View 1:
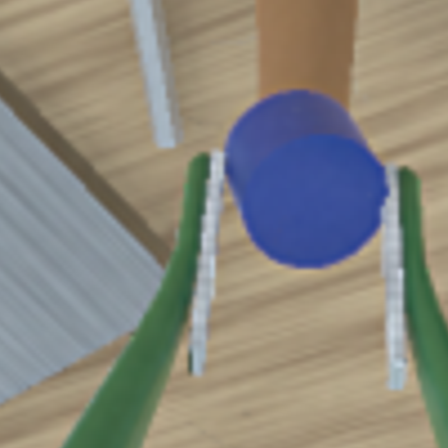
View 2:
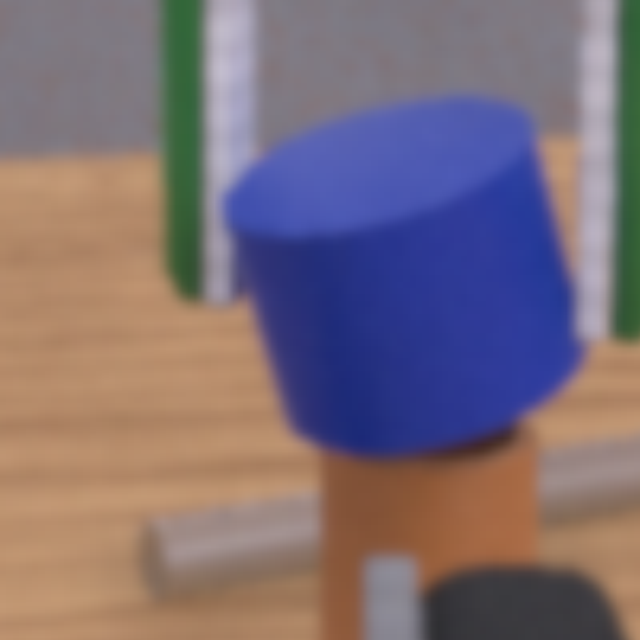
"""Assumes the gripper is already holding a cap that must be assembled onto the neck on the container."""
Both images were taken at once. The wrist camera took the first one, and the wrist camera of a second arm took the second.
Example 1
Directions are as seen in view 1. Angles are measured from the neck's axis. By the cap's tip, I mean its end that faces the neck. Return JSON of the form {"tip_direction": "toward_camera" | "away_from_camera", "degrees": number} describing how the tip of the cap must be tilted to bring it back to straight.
{"tip_direction": "toward_camera", "degrees": 10}
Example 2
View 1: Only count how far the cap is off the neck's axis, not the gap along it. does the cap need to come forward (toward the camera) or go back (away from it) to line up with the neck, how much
back, 4.6 mm
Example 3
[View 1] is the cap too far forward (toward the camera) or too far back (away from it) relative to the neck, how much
too far forward, 4.6 mm
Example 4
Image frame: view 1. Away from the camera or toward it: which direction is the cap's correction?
Away from the camera.
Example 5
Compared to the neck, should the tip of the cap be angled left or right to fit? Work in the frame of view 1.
Right.
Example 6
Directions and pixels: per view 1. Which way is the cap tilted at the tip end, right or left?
Left
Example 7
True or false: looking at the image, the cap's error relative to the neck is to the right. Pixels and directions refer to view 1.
False
